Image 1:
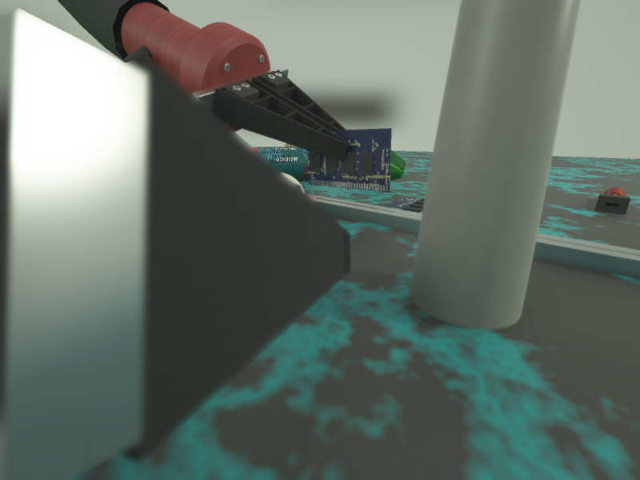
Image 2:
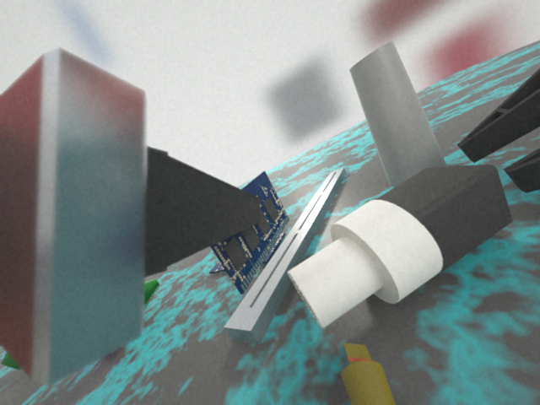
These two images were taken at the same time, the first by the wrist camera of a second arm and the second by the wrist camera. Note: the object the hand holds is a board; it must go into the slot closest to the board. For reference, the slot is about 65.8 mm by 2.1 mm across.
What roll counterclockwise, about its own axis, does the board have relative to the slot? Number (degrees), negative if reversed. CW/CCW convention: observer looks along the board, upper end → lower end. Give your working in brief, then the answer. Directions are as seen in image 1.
Across its lower end, its midline runs from [310, 184] to [387, 191]
Matched to the slot, that would run from [311, 184] to [386, 191]
So it's rolled about 2° counterclockwise
Answer: 2
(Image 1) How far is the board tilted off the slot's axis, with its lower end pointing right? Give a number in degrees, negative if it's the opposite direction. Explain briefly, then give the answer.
Lower end at [345, 187]
30 mm back along its center line: [345, 143]
If it were straight, that would be at [347, 143]
The difference has a component of 2.5 px left
At about 1.5 px/mm, that's 2.5 / 1.5 = 1.7 mm
Its upper end leans asin(1.7 / 30) = 3° that way, so its lower end points right
Answer: 3
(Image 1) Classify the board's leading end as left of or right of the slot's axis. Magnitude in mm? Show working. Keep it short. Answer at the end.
Lower end at [345, 187], slot at [351, 204]
Gap along the axis ≈ 11.6 mm
Pushed straight in, it lands at [345, 204]
Its miss has a component of 6.0 px left
Scale that way ≈ 1.41 px/mm
Offset = 6.0 / 1.41 = 4.3 mm
Answer: 4.3 mm left
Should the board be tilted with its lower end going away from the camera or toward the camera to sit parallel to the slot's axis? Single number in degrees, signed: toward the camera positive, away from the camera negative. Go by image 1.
1
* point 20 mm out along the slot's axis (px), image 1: [352, 175]
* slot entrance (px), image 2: [278, 262]
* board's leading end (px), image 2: [270, 249]
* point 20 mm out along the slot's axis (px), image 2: [262, 235]
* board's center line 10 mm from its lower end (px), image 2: [262, 235]
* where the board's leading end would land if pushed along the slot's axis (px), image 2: [279, 265]
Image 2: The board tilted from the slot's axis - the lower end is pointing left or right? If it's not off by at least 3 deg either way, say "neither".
neither
